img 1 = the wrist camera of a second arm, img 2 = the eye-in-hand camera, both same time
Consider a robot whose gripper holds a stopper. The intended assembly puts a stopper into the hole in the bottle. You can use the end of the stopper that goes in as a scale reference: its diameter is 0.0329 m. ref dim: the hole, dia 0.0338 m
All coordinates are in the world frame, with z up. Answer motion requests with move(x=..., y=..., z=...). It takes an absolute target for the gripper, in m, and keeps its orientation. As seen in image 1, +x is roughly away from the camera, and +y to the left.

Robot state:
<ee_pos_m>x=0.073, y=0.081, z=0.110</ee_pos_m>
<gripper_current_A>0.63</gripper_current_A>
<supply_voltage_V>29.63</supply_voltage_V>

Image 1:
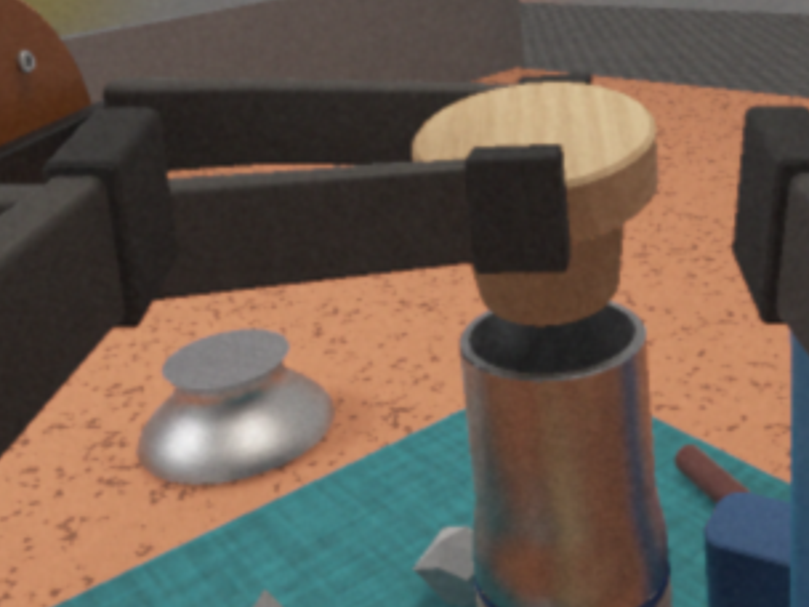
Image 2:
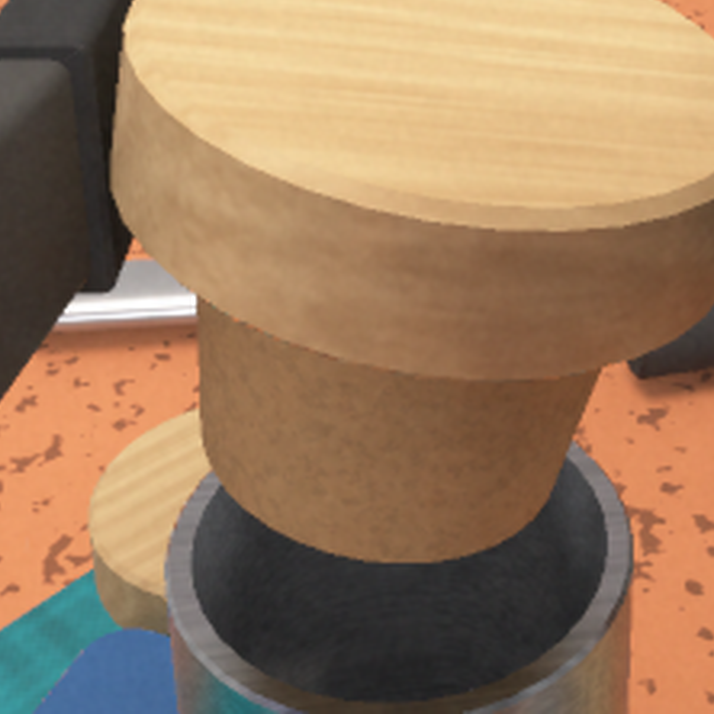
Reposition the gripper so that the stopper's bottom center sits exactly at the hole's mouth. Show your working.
Now at x=0.073, y=0.081, z=0.110
Move by x=-0.001, y=0.000, z=-0.010
x: 0.073 - 0.001 = 0.072
y: 0.081 + 0.000 = 0.081
z: 0.110 - 0.010 = 0.100
Answer: move(x=0.072, y=0.081, z=0.100)

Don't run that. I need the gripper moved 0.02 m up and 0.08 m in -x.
move(x=-0.007, y=0.081, z=0.130)
